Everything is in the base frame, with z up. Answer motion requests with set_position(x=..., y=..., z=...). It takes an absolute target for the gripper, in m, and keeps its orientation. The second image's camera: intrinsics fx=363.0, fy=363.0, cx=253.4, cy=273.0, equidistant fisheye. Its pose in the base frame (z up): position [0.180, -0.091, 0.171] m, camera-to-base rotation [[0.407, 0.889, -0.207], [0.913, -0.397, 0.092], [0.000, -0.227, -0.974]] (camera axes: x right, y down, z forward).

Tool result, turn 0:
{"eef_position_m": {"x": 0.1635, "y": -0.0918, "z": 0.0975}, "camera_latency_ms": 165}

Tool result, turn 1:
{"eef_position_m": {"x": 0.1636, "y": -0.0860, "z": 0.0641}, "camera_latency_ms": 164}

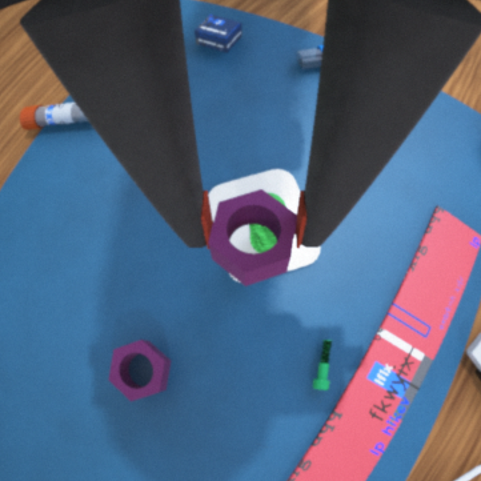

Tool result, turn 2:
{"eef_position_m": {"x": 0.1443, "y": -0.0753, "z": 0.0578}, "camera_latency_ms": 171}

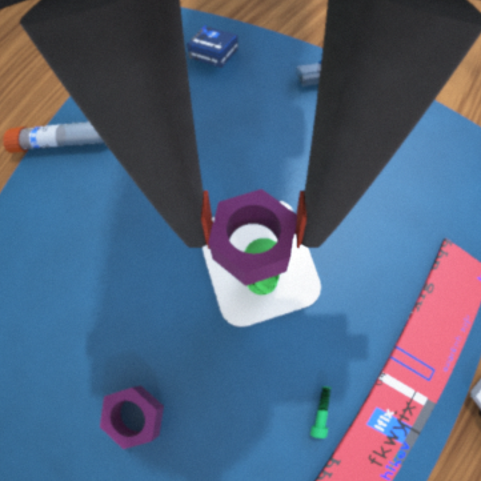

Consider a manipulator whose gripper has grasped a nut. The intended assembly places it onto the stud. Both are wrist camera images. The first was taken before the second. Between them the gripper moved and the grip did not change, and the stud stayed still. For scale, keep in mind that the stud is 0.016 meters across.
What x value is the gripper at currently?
0.1443 m

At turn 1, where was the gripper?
{"x": 0.1636, "y": -0.0860, "z": 0.0641}

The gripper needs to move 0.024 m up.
set_position(x=0.1443, y=-0.0753, z=0.0818)

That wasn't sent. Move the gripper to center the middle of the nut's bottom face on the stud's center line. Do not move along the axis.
set_position(x=0.1469, y=-0.0721, z=0.0578)
